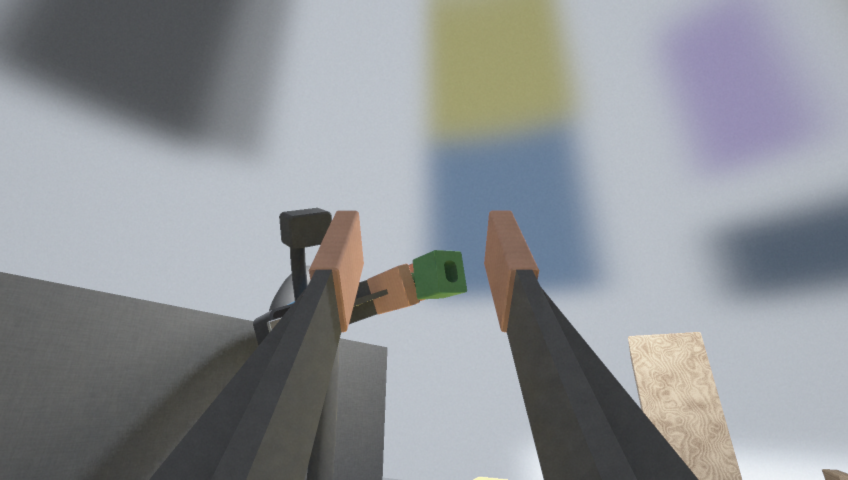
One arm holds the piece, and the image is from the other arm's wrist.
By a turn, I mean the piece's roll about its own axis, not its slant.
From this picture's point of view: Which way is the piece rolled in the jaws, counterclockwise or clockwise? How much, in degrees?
Clockwise, 13.7 deg
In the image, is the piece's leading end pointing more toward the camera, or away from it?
Toward
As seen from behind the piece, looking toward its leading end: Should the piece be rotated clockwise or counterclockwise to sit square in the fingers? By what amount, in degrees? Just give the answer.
Clockwise, 13.7 deg
